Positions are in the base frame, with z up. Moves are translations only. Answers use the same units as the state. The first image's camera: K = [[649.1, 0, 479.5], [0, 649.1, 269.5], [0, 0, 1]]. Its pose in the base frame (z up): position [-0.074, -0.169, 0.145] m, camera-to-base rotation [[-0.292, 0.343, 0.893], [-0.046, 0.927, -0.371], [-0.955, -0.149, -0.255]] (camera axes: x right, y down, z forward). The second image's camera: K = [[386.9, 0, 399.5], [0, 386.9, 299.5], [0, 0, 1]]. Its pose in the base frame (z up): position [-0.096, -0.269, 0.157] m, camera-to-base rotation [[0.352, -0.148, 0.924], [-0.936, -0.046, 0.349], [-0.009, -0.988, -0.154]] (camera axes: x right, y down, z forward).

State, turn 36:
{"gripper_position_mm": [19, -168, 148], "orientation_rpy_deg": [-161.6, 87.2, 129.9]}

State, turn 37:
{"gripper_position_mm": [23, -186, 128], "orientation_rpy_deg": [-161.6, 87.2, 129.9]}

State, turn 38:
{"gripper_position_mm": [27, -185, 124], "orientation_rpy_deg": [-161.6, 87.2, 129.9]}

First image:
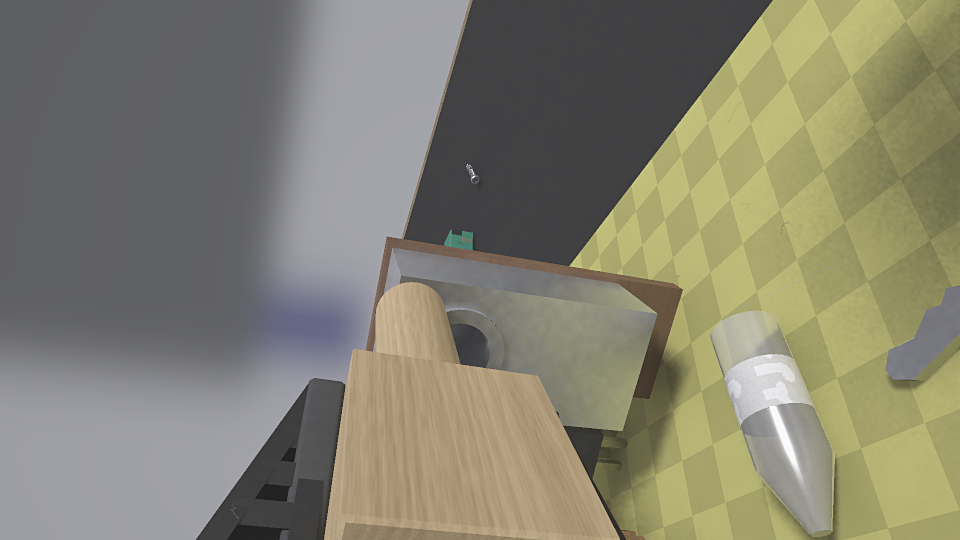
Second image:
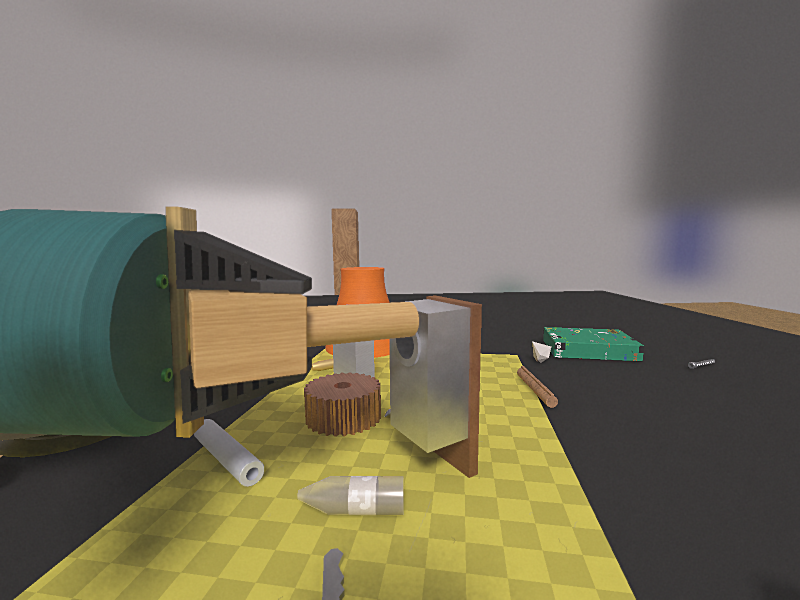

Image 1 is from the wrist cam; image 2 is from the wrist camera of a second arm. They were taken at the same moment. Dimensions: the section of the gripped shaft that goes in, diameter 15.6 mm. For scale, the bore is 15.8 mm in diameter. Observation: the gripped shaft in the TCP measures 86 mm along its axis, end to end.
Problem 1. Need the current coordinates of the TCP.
[27, -185, 124]

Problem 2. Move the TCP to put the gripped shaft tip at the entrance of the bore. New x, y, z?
[35, -179, 110]

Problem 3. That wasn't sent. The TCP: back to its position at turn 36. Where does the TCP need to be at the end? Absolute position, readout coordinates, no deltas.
[19, -168, 148]
